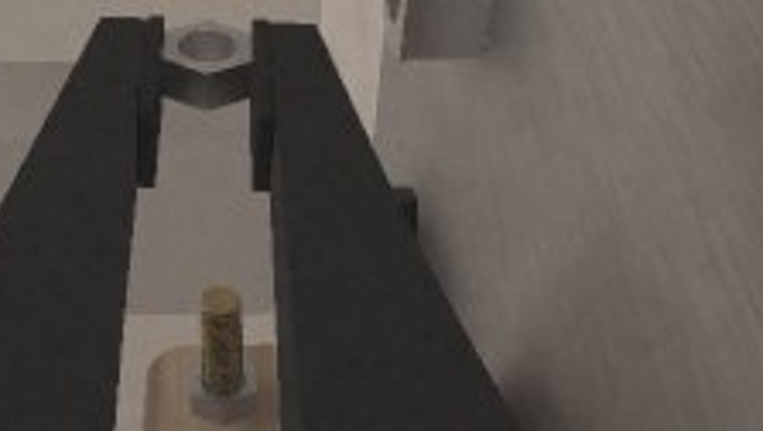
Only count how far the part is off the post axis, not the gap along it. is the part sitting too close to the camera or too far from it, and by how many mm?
too close to the camera, 9 mm

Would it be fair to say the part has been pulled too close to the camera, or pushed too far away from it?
pulled

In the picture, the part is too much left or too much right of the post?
Too much left

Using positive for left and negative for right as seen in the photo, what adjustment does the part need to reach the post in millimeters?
-1 mm

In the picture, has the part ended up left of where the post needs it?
Yes
